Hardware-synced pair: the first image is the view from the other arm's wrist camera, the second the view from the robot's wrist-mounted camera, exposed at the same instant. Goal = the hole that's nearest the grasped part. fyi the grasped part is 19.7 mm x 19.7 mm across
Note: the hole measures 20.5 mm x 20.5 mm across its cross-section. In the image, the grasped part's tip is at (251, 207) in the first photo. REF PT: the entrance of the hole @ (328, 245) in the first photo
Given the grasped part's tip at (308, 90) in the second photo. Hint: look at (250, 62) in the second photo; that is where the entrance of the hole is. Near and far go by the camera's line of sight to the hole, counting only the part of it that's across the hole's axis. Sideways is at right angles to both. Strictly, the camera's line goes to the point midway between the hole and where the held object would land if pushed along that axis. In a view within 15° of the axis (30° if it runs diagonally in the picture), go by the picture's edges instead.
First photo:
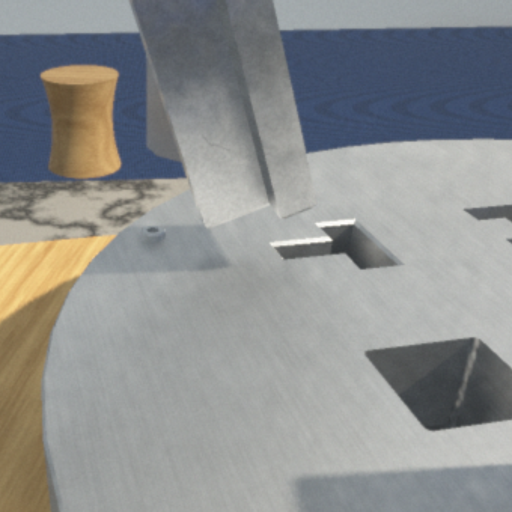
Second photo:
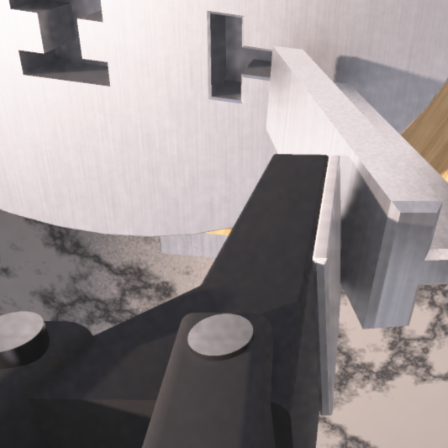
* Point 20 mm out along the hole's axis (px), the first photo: (342, 147)
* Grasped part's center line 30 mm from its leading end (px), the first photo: (209, 54)
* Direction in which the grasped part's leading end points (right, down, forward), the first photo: [0.32, 0.75, 0.58]
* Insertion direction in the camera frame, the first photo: [0.01, 0.83, 0.55]
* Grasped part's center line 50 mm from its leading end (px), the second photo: (375, 178)
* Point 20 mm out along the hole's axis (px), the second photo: (234, 83)
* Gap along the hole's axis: 8.5 mm
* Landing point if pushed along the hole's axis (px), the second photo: (311, 81)
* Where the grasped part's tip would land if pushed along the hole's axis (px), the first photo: (248, 247)
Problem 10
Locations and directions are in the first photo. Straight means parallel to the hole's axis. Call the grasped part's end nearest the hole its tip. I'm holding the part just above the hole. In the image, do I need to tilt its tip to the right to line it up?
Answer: No
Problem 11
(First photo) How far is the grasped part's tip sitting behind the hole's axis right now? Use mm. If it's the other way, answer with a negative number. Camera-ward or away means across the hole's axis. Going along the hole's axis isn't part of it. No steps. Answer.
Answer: -3.8
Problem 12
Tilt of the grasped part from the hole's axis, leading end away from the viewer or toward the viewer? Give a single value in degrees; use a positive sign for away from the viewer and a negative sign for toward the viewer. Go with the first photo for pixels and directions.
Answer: 8
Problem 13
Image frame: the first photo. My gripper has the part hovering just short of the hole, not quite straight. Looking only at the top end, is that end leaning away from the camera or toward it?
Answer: Toward the camera.
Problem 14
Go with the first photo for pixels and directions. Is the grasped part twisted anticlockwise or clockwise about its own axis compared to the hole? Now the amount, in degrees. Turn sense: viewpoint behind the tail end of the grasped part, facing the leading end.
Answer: Clockwise, 2 degrees
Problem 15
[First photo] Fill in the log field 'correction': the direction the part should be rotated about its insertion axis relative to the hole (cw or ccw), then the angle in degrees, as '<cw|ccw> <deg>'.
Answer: ccw 2
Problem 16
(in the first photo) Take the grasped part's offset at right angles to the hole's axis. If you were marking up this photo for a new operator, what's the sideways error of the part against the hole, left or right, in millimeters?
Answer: Left, 15.5 mm
